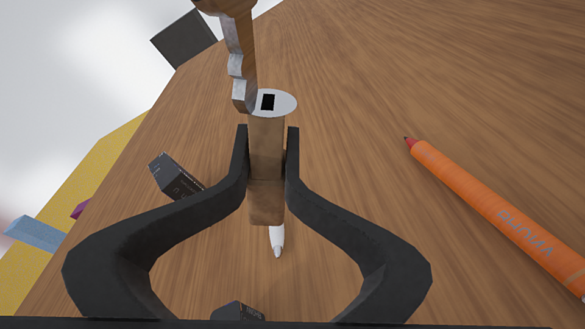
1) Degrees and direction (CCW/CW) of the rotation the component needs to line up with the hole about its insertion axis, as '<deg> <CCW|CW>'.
14 CCW

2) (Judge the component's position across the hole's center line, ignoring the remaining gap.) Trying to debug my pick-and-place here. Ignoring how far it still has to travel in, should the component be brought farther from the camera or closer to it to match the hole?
Farther

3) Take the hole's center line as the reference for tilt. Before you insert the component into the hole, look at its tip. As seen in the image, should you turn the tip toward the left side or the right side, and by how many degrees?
The left side, 3 degrees

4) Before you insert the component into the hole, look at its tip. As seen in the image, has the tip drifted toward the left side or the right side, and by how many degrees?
The right side, 3 degrees

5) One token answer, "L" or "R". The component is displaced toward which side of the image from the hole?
L
